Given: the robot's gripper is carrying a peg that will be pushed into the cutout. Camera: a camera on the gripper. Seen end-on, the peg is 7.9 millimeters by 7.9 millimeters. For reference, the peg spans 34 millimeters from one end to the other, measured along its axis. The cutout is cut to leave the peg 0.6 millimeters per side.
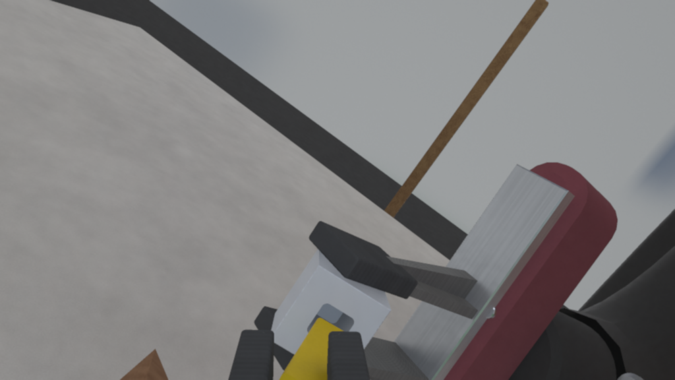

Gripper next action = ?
Tilt the peg's back end 10° to the right and 7° further from the camera, pivoting on its leading end. Twist it 5° clockwise, as seen from its back end. Shift the peg 1.4 mm to the right and 1.7 mm nearer to the camera. Then push it straight in.
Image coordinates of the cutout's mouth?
[330, 325]
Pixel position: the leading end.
[325, 339]
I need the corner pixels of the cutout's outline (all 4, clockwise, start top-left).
[325, 301], [356, 320], [336, 350], [304, 331]
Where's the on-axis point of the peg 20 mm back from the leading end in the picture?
[308, 371]
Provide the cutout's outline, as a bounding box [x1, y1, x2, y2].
[304, 301, 356, 350]
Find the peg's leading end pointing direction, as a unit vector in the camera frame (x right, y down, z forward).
[0.14, -0.04, 0.99]
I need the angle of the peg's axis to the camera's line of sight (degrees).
20°
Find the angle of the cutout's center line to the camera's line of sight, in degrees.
23°
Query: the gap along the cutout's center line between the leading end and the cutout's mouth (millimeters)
3.7 mm
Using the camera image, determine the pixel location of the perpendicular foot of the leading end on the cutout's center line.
[330, 332]
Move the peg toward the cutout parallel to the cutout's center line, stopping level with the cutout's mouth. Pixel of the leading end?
[325, 332]
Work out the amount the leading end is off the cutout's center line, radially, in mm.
2.2 mm
